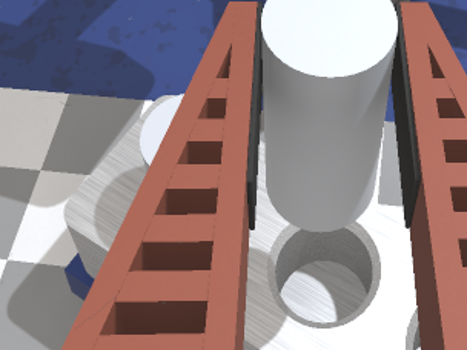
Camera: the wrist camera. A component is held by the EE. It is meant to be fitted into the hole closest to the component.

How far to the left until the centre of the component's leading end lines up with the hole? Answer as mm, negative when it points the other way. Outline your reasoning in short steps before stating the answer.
Tip at (320, 180), hole at (324, 267)
Gap along the axis ≈ 39.8 mm
Pushed straight in, it lands at (319, 267)
Its miss has a component of 4.6 px to the left
Scale that way ≈ 4.24 px/mm
Offset = 4.6 / 4.24 = 1.1 mm
Answer: -1.1
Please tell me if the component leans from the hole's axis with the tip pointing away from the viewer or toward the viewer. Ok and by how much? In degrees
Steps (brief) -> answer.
Tip at (320, 180)
50 mm back along its center line: (329, 22)
If it were straight, that would be at (322, 22)
The difference has a component of 0.2 px away from the viewer
At about 4.82 px/mm, that's 0.2 / 4.82 = 0.0 mm
Its rear end leans asin(0.0 / 50) = 0° that way
Answer: 0 degrees
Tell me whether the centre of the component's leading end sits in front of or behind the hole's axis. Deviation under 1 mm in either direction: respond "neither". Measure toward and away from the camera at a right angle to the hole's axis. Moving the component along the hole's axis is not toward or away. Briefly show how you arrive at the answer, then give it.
Tip at (320, 180), hole at (324, 267)
Gap along the axis ≈ 39.8 mm
Pushed straight in, it lands at (319, 267)
Its miss has a component of 0.8 px toward the viewer
Scale that way ≈ 4.32 px/mm
Offset = 0.8 / 4.32 = 0.2 mm
Answer: neither
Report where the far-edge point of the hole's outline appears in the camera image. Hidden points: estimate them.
(324, 219)
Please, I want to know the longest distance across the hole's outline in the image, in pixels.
100
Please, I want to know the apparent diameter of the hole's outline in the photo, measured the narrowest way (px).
98
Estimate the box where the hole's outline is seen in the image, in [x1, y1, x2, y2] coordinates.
[275, 219, 372, 319]
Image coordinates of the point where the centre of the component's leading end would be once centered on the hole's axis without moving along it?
(325, 180)
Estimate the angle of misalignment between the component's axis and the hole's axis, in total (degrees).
1
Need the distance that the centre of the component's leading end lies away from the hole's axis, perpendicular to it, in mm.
1.1
